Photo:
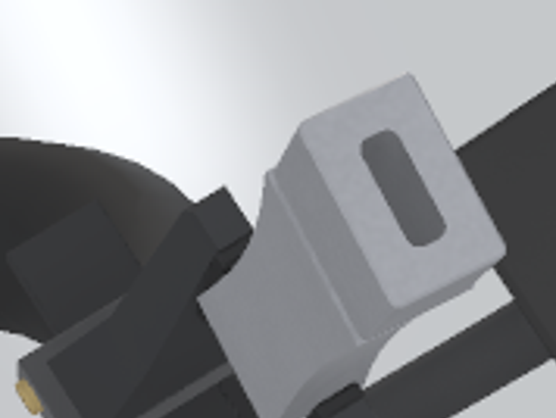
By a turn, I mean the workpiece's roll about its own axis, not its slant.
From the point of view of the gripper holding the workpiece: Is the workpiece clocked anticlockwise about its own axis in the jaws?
Yes
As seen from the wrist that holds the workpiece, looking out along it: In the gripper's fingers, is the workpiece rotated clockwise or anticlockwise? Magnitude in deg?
Anticlockwise, 5.2°
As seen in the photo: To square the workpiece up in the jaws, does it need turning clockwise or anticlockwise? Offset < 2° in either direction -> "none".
Anticlockwise
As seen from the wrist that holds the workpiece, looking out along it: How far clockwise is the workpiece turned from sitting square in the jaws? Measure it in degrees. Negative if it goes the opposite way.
-5.2
